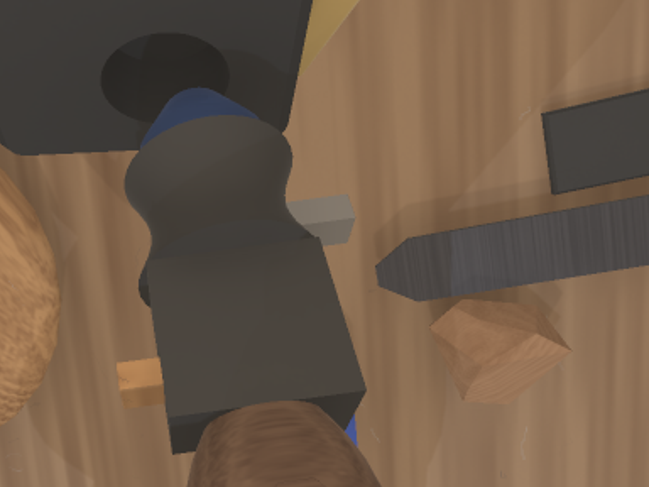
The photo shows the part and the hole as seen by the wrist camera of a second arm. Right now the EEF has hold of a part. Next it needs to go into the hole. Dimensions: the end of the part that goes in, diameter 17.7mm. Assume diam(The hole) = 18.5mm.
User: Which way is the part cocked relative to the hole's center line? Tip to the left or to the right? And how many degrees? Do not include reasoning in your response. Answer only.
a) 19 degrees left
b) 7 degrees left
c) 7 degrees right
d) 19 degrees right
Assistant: b

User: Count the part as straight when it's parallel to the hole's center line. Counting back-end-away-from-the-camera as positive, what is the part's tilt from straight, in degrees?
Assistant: -5 degrees

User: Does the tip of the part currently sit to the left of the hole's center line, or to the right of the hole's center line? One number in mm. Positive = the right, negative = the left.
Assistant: 4

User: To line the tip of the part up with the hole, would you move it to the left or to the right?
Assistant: Left

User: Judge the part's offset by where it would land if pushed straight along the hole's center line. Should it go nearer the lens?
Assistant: Yes

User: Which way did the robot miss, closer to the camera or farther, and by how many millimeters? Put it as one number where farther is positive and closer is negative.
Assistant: +3 mm

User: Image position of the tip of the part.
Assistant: [193, 110]

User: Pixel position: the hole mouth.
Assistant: [164, 81]

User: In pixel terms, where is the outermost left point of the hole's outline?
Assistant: [101, 86]

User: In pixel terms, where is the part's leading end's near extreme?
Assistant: [192, 88]

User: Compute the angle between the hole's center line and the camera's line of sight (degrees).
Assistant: 48

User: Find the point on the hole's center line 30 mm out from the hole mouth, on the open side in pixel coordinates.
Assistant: [171, 267]

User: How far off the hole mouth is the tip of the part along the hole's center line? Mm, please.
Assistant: 3 mm

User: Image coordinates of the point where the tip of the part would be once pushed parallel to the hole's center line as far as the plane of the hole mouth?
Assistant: [192, 92]

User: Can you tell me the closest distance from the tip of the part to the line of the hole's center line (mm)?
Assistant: 5
